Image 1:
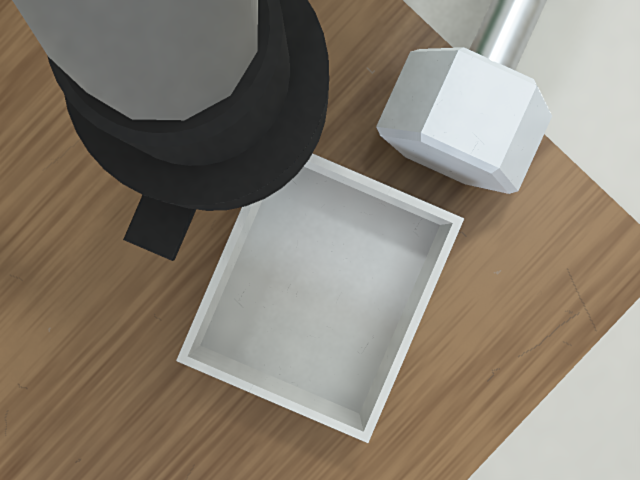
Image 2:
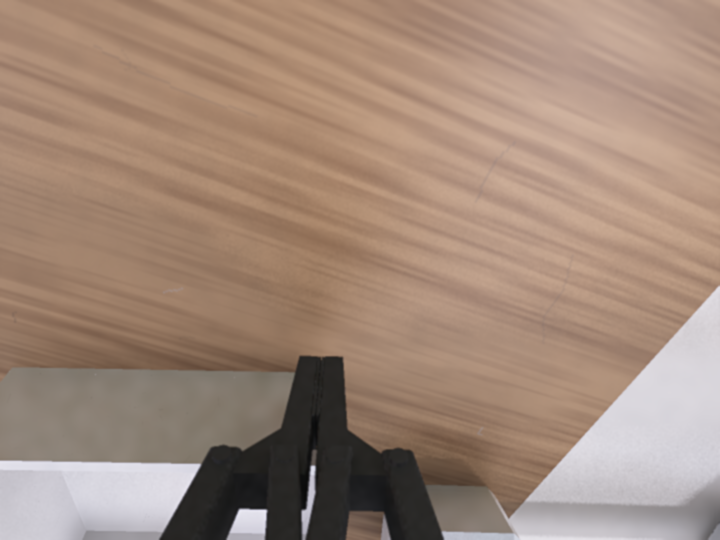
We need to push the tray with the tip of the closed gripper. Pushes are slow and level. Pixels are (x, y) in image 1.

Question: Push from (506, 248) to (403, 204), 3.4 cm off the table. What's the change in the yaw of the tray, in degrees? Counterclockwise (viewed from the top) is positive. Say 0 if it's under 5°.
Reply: 19

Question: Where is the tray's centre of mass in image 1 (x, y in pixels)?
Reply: (320, 286)
